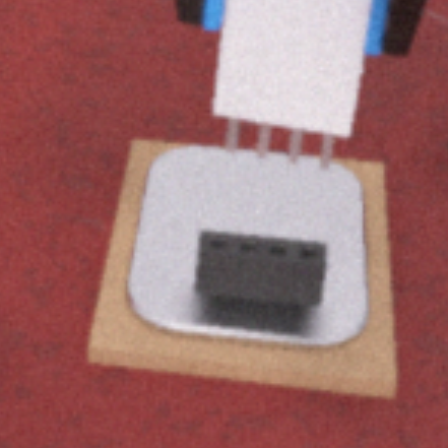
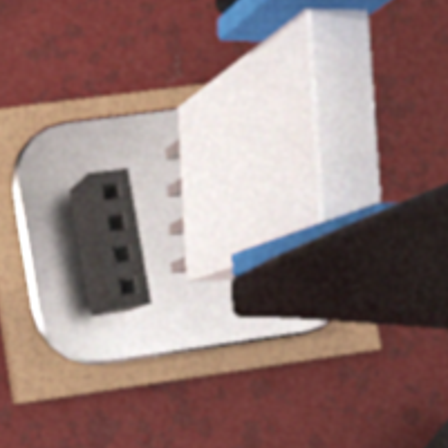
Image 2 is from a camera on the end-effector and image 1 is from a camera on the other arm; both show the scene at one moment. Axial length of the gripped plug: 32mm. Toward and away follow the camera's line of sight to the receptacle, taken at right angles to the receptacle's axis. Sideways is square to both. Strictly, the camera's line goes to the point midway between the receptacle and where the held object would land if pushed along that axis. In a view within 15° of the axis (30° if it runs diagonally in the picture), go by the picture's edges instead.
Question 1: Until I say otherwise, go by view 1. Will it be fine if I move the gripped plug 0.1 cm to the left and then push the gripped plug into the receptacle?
Not yet. Twist the gripped plug 7° anticlockwise, as seen from its back end. Then make that move, and guide it straight in.
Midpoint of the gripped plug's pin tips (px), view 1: [277, 158]
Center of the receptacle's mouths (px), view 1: [262, 247]
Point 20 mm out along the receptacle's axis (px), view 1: [273, 149]
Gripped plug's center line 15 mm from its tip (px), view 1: [288, 77]
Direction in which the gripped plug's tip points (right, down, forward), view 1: [-0.02, 0.84, 0.54]
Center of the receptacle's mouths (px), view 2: [119, 237]
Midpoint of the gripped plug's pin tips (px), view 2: [173, 210]
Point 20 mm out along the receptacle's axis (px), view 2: [180, 202]
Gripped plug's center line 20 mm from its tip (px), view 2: [266, 163]
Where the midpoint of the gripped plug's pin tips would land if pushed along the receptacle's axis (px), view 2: [118, 242]
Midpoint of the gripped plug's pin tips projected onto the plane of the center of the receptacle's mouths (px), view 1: [266, 248]
